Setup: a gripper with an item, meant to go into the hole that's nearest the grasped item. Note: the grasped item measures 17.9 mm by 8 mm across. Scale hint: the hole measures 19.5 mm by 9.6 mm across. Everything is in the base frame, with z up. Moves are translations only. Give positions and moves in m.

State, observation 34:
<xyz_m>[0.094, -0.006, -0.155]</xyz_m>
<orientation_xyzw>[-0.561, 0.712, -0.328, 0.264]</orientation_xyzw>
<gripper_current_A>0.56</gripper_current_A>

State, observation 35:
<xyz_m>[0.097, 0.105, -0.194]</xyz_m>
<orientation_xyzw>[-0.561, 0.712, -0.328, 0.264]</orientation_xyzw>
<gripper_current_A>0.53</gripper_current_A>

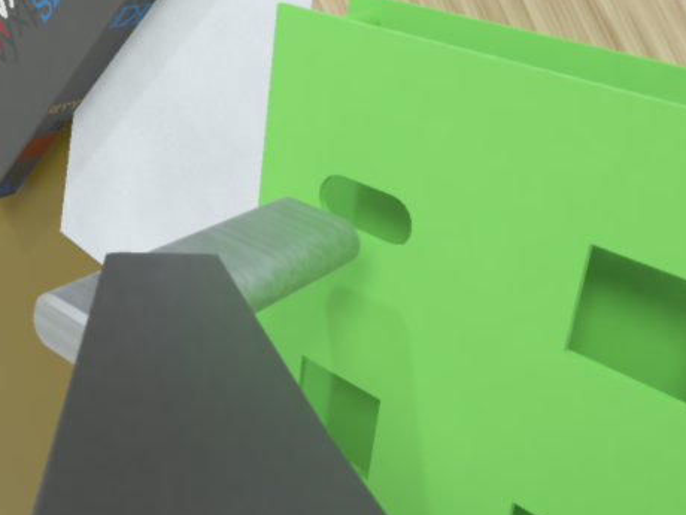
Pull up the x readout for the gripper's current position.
0.097 m
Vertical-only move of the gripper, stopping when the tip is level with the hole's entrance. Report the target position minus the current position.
[0.000, 0.000, -0.011]
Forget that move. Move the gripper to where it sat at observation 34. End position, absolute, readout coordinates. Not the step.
[0.094, -0.006, -0.155]
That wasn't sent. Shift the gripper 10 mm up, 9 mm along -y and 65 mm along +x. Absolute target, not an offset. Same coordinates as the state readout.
[0.162, 0.096, -0.184]
